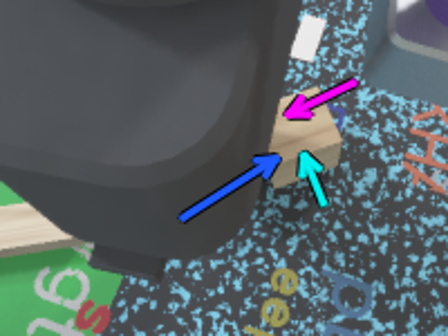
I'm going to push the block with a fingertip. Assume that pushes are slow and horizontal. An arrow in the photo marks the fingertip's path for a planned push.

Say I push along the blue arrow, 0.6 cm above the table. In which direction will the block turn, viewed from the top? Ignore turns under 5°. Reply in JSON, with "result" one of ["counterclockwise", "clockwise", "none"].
{"result": "none"}

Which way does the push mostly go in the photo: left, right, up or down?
right

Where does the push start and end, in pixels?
From [182, 217] to [275, 158]
